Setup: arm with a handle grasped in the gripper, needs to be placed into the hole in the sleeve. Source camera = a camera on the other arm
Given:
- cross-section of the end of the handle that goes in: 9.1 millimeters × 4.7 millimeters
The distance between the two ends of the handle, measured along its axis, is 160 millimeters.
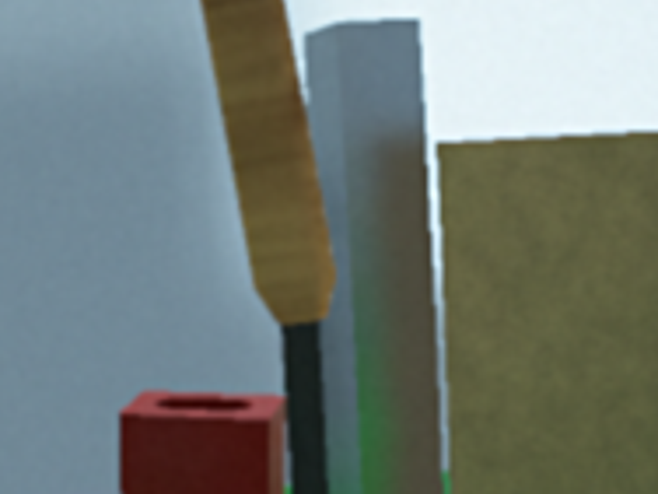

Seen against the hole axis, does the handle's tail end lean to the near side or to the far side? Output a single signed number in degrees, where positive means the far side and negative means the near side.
2
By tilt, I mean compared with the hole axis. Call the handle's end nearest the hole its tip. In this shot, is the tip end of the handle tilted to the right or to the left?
It's tilted to the right.
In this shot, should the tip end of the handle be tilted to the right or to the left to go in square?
It should be tilted to the left.
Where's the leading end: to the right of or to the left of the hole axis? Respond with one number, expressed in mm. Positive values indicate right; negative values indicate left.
10.3
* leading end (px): (301, 320)
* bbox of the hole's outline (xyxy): [155, 397, 252, 411]
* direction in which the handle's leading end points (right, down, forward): [0.18, 0.98, 0.12]
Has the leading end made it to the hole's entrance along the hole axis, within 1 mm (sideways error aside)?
no
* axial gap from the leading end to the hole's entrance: 9.3 mm
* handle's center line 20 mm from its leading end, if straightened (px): (301, 127)
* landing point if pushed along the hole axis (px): (301, 407)
